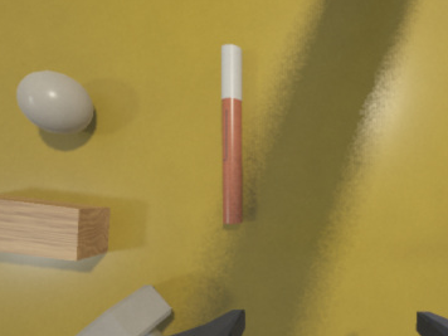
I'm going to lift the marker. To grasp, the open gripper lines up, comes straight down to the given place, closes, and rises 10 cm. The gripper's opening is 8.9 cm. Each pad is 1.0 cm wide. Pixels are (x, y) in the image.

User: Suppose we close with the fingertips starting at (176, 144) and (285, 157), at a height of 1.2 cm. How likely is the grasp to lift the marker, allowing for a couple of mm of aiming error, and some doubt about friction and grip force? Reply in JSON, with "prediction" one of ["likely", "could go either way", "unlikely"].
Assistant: {"prediction": "could go either way"}
